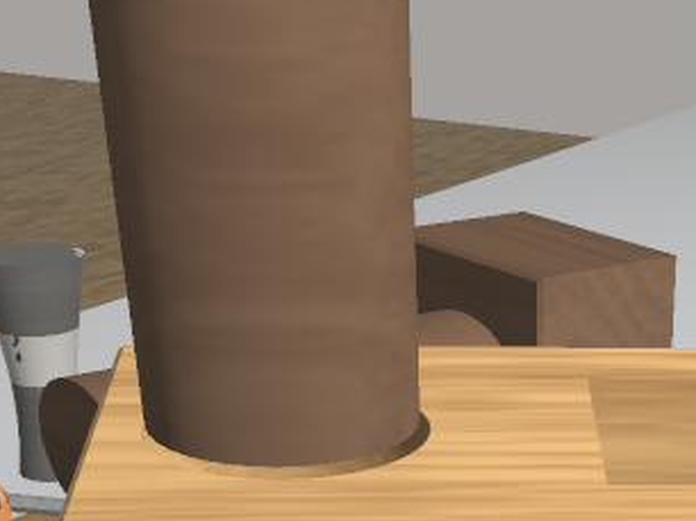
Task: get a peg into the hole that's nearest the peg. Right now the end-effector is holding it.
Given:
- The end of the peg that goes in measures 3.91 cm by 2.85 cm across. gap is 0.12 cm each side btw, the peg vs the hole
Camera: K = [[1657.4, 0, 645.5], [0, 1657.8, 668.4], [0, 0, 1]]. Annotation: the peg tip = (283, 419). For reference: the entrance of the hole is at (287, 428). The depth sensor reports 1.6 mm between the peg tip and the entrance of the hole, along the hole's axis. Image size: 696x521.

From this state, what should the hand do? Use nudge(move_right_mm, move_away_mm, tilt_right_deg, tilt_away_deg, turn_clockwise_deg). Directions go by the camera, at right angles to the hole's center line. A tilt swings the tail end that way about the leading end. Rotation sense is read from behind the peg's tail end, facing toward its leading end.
nudge(0.5, 0.3, 0, 0, 0)
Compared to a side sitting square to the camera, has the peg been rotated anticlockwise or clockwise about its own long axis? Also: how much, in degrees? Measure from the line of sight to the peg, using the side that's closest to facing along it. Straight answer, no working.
6° clockwise
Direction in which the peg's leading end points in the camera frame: [-0.06, 0.81, 0.58]
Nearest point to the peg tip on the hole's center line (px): (286, 418)
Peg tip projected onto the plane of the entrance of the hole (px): (284, 430)
